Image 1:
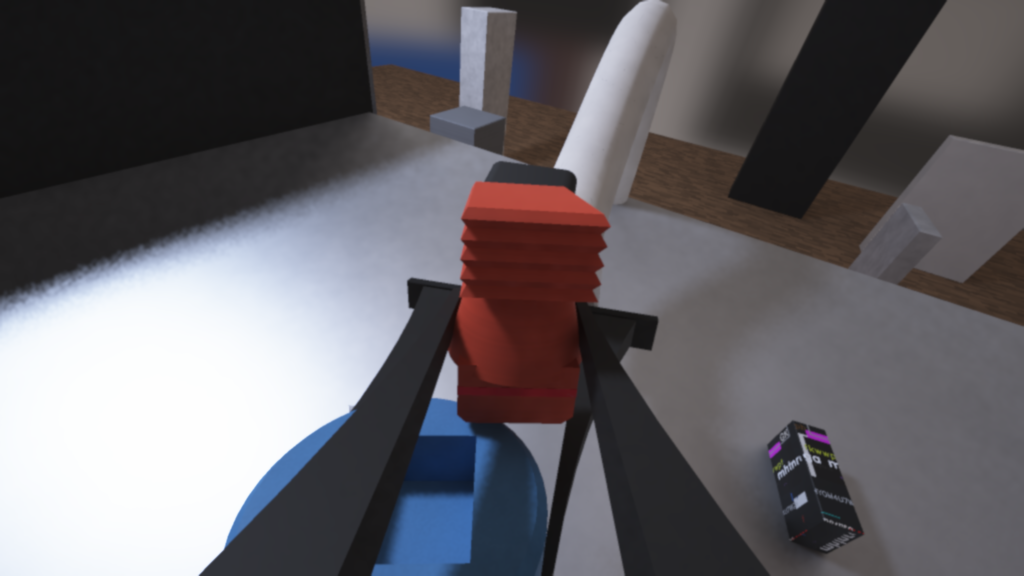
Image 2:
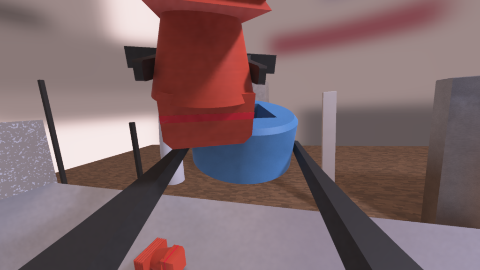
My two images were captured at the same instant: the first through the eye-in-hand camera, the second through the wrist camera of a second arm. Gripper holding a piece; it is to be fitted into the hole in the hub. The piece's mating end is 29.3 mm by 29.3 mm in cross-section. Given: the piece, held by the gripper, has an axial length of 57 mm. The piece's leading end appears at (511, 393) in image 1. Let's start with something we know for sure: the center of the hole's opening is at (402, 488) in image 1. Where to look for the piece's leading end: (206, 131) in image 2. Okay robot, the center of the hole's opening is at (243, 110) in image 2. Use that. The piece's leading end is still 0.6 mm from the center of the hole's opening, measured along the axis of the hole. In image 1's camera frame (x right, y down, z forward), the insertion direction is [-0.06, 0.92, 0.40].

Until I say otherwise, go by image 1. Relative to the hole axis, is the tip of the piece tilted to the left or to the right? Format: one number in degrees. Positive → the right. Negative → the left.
-1
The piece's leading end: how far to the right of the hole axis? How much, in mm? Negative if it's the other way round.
+26.5
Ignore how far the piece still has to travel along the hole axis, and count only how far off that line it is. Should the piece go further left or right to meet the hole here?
left
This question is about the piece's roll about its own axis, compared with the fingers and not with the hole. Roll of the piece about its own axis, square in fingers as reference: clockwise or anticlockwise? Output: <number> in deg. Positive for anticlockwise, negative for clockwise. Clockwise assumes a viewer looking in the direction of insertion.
+5
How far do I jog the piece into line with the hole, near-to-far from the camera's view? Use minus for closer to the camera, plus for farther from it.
-29.6 mm
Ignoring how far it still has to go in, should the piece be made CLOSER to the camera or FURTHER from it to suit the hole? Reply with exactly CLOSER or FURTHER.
CLOSER
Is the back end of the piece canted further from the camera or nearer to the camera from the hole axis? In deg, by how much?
2° further
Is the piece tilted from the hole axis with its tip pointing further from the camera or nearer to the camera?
Nearer
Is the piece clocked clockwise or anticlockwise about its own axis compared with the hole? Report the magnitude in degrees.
0°
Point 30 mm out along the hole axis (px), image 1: (393, 372)
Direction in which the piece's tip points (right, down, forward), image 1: [-0.06, 0.93, 0.37]
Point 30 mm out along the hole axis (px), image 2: (246, 56)
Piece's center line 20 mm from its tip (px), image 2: (204, 81)
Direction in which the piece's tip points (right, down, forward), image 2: [-0.05, 0.90, 0.43]
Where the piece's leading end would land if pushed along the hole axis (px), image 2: (206, 132)
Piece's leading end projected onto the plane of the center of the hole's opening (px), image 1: (511, 394)
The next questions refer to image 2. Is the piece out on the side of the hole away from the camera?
No
